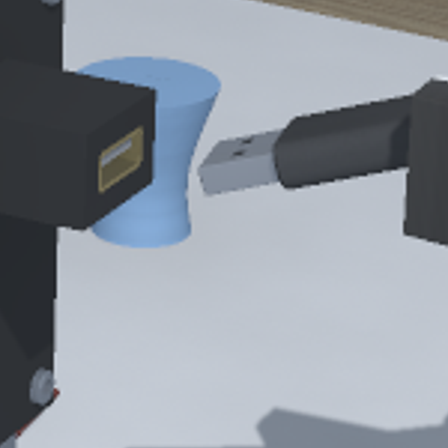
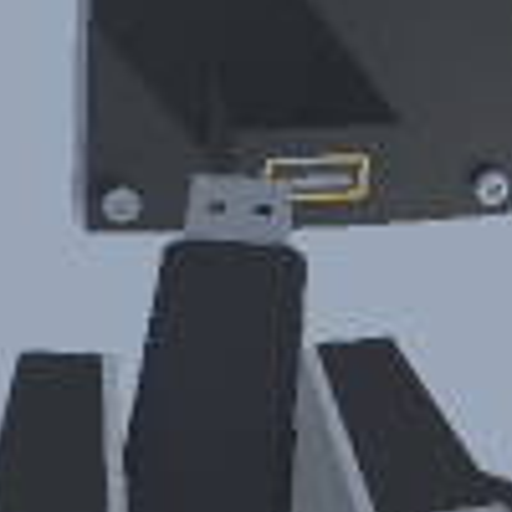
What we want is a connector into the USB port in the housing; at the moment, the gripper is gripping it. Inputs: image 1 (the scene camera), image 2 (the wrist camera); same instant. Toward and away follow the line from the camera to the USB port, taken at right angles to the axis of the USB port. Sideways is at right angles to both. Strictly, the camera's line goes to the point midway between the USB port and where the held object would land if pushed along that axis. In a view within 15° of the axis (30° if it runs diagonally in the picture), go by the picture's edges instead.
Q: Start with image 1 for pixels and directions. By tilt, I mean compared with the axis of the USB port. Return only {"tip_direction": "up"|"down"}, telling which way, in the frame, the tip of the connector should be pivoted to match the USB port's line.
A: {"tip_direction": "up"}
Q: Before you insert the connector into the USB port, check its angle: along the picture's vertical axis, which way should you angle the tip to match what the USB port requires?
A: Up
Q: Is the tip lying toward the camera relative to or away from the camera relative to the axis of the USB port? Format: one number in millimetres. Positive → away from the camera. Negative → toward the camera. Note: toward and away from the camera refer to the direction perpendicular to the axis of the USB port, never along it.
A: 11
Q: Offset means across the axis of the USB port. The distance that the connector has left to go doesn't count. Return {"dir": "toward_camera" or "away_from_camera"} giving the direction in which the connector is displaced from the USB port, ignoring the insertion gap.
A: {"dir": "away_from_camera"}
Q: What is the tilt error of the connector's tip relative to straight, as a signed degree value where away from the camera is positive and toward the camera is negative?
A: -2.5°
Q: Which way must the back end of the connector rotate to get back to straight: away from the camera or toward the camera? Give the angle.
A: Toward the camera, 2.5°
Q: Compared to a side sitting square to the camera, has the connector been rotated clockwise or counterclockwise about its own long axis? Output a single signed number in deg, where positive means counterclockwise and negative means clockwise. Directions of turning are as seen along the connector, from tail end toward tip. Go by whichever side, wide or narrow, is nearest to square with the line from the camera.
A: 16.1
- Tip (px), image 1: (210, 168)
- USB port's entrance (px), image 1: (120, 159)
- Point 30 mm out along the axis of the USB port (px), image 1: (311, 200)
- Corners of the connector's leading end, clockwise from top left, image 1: (217, 141), (225, 169), (204, 197), (196, 168)
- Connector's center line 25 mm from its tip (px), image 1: (373, 137)
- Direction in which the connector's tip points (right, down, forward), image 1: [-0.92, 0.16, 0.34]
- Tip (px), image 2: (242, 189)
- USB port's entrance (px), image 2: (315, 178)
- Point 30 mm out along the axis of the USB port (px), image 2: (369, 291)
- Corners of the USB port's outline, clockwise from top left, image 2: (270, 164), (363, 160), (359, 192), (268, 196)
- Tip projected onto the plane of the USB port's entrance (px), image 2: (232, 159)
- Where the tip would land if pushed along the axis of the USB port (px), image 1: (154, 156)
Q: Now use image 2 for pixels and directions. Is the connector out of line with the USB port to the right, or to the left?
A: left
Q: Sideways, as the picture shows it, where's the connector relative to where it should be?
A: Too far left
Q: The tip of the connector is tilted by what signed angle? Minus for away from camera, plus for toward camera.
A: +13.6°
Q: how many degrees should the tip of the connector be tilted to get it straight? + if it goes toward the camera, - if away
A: -13.6°
